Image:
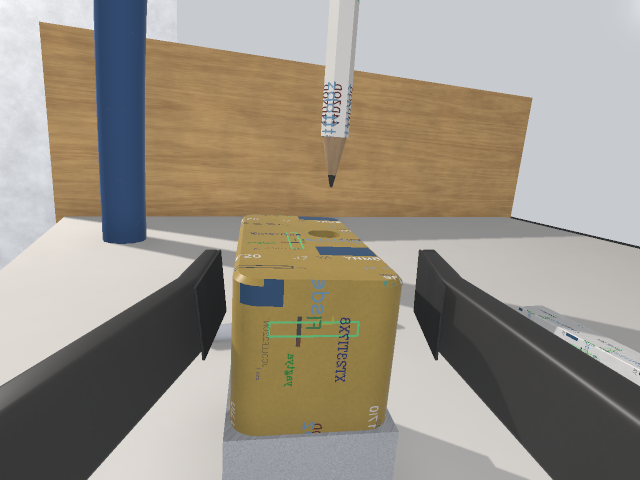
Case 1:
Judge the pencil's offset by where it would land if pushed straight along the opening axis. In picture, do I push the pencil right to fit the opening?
No

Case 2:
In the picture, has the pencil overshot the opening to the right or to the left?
It has overshot to the right.
